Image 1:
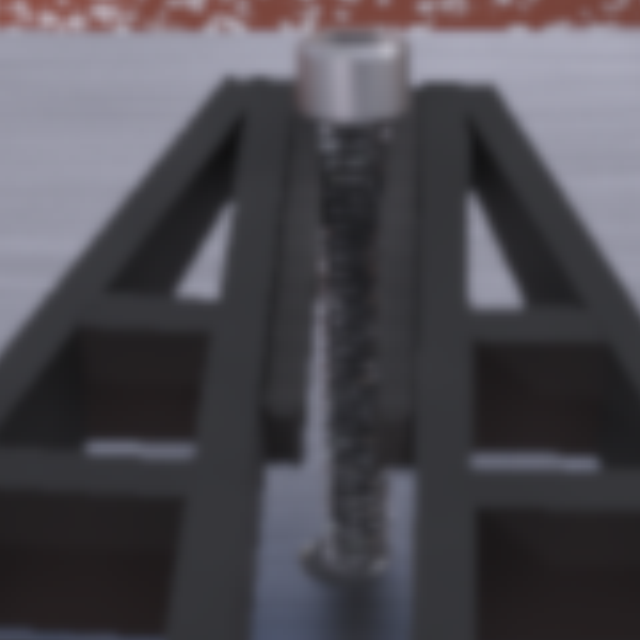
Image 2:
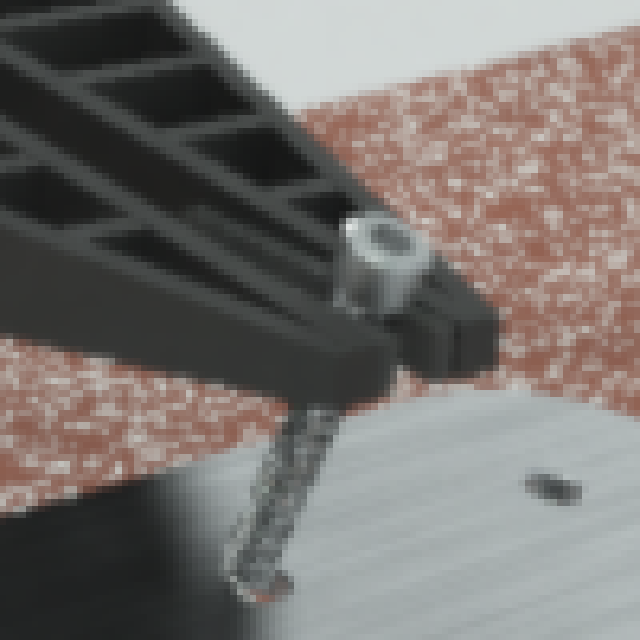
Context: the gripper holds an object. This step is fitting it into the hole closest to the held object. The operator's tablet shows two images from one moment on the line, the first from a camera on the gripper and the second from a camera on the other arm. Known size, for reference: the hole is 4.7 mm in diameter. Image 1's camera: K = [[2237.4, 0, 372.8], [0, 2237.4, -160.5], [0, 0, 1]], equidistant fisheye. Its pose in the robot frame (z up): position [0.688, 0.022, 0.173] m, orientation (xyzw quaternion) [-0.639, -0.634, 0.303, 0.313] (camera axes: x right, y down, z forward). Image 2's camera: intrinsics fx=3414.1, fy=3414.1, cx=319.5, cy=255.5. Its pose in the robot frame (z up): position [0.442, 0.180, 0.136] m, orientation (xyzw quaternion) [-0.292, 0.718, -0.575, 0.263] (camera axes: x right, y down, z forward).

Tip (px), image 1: (357, 560)
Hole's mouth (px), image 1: (343, 559)
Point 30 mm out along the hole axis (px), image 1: (342, 94)
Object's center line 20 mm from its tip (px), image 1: (354, 229)
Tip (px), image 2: (244, 572)
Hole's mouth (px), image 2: (258, 581)
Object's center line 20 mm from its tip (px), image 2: (337, 361)
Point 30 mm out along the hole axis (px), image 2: (337, 208)
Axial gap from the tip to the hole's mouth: 1 mm
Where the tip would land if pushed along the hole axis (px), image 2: (243, 579)
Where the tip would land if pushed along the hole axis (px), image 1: (357, 567)
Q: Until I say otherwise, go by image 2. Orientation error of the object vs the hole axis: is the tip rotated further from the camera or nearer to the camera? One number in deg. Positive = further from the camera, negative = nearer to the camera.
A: 8
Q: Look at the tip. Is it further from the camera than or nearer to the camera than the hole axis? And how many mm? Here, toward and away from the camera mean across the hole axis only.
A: 0 mm
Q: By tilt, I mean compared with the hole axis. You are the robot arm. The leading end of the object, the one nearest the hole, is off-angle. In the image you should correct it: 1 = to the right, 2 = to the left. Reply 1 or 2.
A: 1
